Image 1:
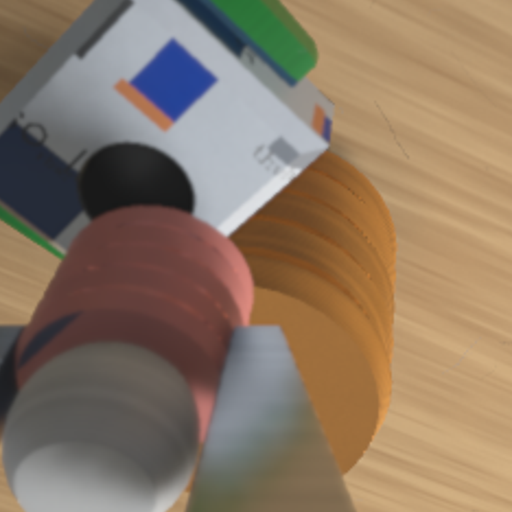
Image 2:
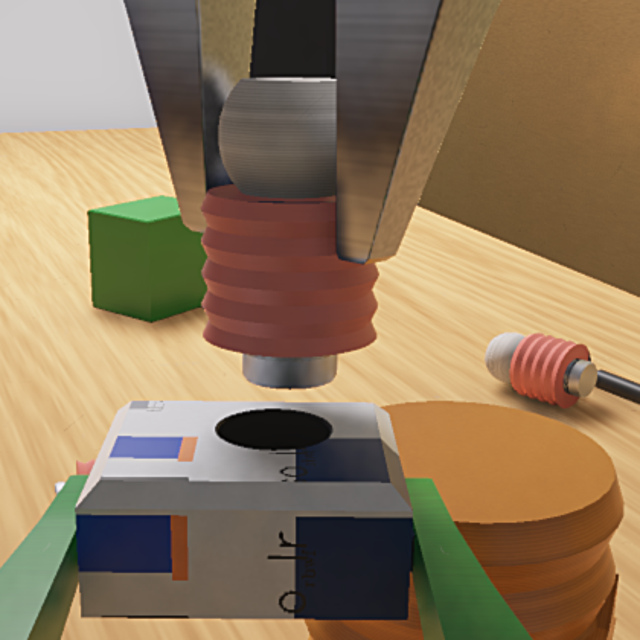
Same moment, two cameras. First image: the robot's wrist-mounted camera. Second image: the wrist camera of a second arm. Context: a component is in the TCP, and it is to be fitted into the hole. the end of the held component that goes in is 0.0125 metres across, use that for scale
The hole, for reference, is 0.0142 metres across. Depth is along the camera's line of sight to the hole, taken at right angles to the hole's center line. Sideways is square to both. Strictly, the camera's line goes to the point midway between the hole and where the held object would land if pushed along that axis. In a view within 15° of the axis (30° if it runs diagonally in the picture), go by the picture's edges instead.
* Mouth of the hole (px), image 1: (136, 195)
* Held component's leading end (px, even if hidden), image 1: (167, 261)
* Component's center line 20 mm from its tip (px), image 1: (130, 365)
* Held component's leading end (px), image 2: (289, 376)
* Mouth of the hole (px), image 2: (274, 428)
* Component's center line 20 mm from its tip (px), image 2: (290, 224)
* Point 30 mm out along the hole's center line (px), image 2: (275, 188)
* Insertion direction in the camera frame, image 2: [-0.01, 0.95, 0.31]
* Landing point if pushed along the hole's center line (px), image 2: (289, 407)
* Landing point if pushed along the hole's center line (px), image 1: (175, 243)
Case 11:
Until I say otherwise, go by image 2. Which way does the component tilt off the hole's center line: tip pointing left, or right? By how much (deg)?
0.1 deg right
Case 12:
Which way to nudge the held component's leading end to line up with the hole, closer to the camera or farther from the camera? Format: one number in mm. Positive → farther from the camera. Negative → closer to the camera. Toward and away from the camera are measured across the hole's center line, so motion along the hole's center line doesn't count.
-7.9
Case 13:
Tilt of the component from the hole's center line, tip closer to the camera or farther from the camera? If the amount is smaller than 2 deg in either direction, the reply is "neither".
neither
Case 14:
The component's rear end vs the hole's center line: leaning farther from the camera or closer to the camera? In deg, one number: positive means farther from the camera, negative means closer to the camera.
+1.2
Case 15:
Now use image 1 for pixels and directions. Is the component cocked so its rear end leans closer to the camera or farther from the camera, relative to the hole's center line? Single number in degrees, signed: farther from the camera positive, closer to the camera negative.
+0.3
